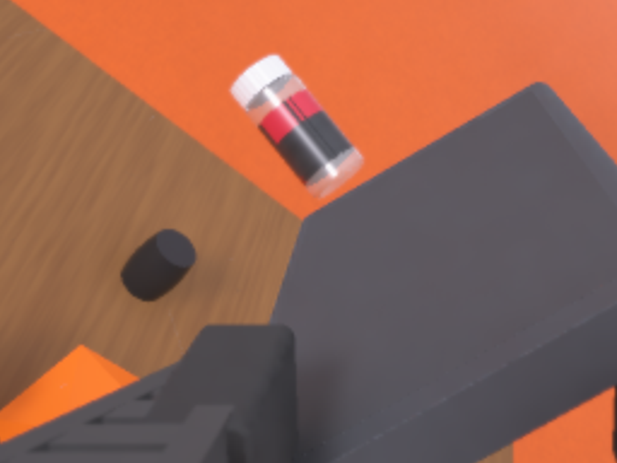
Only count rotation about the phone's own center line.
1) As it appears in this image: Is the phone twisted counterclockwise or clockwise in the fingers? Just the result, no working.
Counterclockwise
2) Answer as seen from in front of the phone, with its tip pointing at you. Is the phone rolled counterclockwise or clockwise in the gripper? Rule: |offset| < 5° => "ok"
Clockwise
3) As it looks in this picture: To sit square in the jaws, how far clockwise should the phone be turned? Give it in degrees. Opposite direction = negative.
30
